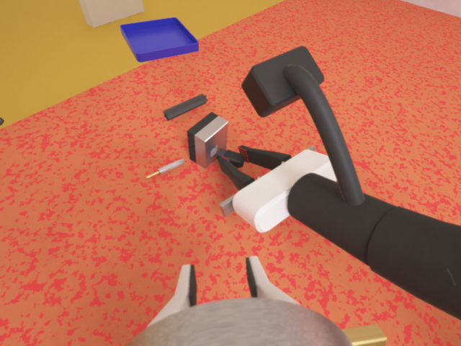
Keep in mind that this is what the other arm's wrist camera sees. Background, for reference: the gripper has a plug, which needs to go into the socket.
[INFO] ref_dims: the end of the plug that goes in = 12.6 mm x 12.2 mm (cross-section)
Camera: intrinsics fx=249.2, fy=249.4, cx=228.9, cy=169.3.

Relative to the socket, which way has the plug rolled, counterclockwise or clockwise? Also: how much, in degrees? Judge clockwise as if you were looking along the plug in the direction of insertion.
Unclear from this view: somewhere between 10.0 degrees clockwise and 41.0 degrees counterclockwise. A closer look or another angle would help.

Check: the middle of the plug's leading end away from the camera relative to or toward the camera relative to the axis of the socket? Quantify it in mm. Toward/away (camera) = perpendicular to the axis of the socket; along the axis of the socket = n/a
Unclear from this view: probably between 9 mm toward and 5 mm away. A closer look or another angle would help.

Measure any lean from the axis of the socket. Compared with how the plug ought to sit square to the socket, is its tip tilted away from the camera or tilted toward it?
Toward it

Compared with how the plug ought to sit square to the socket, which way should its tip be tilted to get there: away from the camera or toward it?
Away from the camera

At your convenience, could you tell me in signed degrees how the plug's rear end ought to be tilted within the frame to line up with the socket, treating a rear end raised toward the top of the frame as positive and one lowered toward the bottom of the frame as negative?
-13.0°

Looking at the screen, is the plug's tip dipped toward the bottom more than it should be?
Yes
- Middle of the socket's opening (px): x=213, y=151
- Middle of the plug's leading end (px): x=217, y=154
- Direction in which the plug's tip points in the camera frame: [-0.95, -0.32, 0.02]
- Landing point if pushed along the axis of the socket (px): x=214, y=152
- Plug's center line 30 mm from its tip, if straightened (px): x=235, y=164
